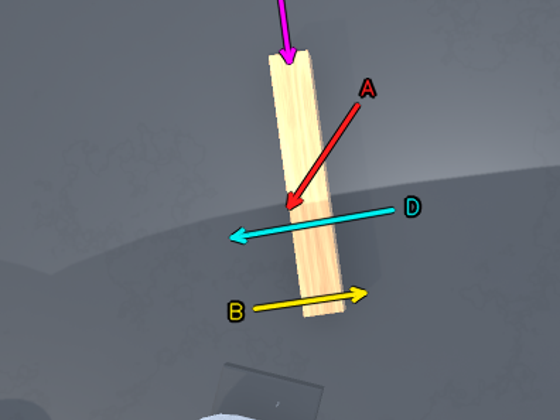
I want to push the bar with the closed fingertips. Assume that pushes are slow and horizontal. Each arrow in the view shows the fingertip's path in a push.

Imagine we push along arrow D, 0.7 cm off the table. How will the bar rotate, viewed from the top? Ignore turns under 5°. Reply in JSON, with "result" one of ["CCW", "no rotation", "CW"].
{"result": "CW"}
